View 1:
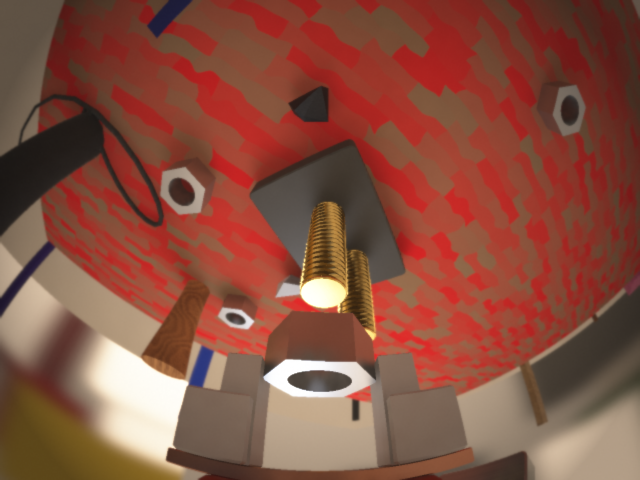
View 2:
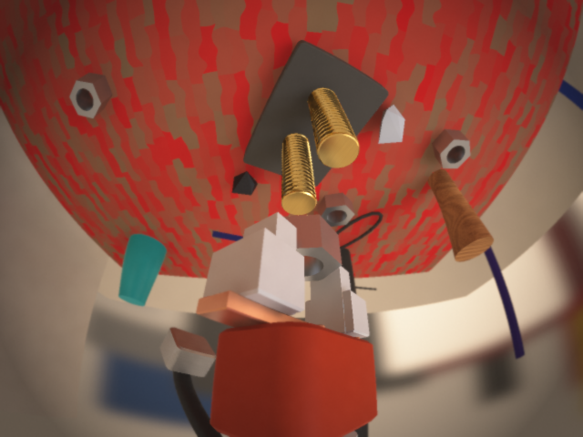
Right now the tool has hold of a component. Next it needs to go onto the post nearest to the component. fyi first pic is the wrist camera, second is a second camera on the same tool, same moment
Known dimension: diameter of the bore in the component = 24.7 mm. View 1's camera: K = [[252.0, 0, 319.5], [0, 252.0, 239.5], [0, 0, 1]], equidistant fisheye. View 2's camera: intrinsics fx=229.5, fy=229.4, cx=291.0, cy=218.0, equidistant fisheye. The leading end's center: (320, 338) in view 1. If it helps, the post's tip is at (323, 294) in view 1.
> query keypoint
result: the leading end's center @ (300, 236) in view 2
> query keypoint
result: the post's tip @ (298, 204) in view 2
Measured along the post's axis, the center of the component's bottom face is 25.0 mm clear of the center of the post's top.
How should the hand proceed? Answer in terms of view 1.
It's lined up and straight, so push it straight on.
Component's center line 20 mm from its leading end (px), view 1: (319, 381)
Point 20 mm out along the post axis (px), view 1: (321, 328)
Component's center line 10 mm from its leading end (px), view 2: (300, 250)
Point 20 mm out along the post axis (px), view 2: (300, 229)
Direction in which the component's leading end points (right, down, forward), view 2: [0.01, -0.77, 0.64]
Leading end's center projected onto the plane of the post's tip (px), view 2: (298, 204)
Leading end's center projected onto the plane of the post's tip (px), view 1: (323, 294)
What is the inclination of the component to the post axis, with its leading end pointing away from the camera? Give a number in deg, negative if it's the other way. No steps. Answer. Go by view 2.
1
